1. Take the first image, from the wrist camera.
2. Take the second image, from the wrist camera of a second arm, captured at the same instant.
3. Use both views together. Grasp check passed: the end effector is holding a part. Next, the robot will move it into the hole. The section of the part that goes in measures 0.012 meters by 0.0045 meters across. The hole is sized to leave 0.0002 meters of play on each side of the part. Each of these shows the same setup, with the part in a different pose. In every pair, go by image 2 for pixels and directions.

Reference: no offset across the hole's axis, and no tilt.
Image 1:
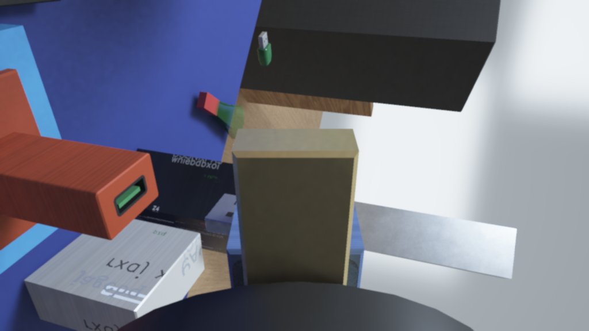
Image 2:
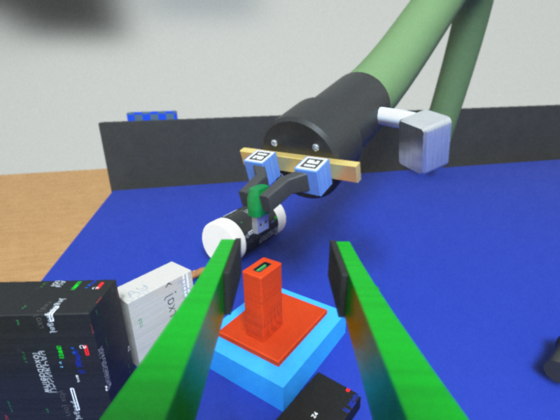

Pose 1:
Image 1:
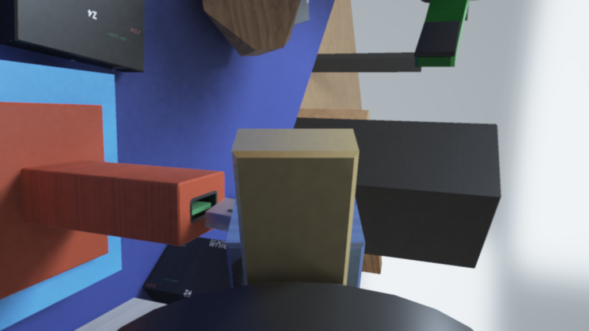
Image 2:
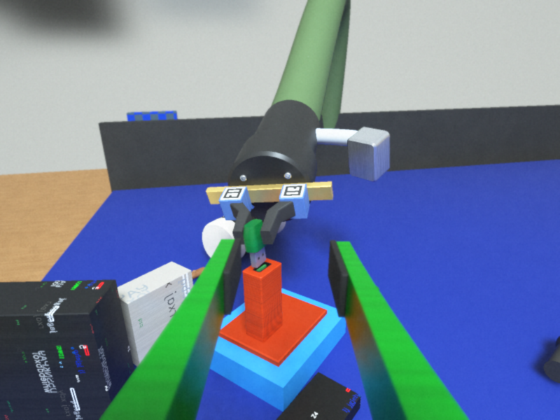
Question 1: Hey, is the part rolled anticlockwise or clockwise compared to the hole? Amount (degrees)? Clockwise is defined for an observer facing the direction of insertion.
6° anticlockwise
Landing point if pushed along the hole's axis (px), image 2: [259, 267]
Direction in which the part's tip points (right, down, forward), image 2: [0.11, 0.93, 0.34]

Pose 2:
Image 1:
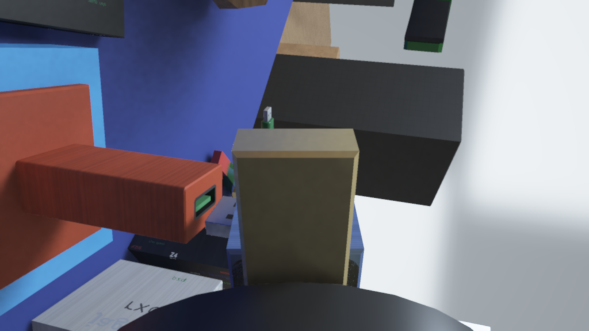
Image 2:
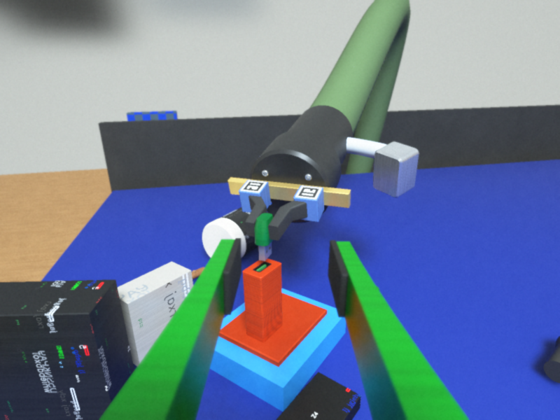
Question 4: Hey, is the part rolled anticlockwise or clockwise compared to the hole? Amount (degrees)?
14° anticlockwise
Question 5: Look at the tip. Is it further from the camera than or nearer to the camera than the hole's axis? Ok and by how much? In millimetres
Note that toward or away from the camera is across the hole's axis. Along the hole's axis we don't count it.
4.6 mm further
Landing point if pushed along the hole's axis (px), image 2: [265, 263]
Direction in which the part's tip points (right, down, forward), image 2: [0.00, 0.93, 0.36]

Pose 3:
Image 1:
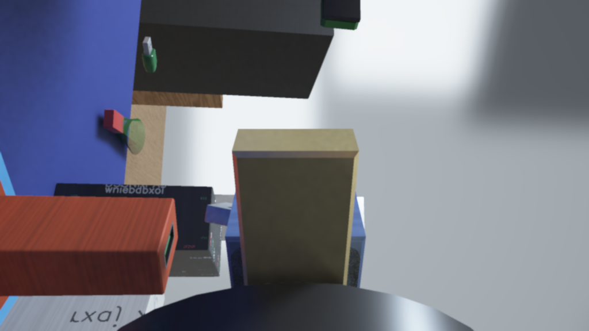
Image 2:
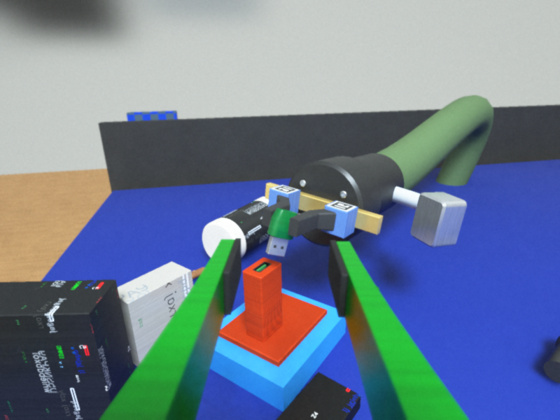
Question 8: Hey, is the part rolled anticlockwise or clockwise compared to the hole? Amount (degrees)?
31° clockwise
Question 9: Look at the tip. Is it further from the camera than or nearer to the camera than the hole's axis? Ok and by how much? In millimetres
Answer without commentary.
7.5 mm nearer
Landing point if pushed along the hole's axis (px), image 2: [275, 272]
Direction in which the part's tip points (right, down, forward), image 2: [-0.27, 0.96, 0.09]

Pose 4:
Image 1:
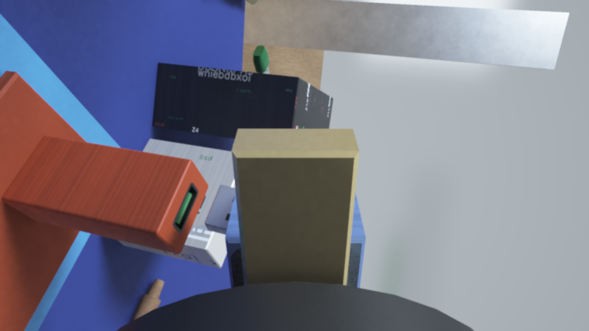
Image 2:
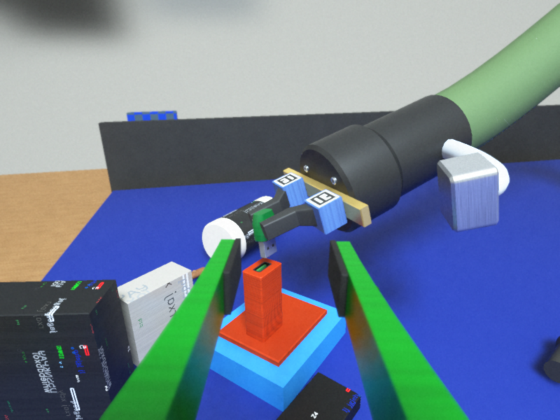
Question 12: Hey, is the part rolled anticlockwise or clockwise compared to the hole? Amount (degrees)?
2° clockwise
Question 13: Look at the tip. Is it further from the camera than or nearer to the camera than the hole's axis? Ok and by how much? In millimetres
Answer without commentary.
3.2 mm nearer
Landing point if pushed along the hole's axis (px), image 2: [269, 268]
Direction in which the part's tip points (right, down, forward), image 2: [0.13, 0.95, 0.28]

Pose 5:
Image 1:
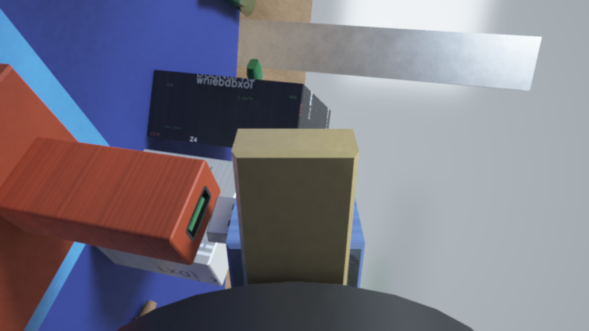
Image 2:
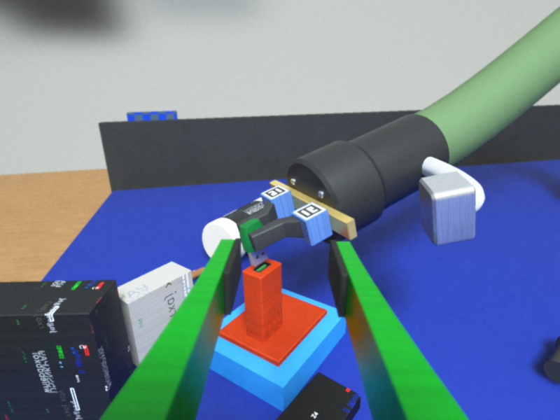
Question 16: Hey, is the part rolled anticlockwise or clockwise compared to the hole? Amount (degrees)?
12° clockwise
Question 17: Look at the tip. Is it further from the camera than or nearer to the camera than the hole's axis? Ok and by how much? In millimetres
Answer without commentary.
1.2 mm further
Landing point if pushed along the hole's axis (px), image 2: [260, 266]
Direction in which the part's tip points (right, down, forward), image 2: [0.20, 0.90, 0.38]
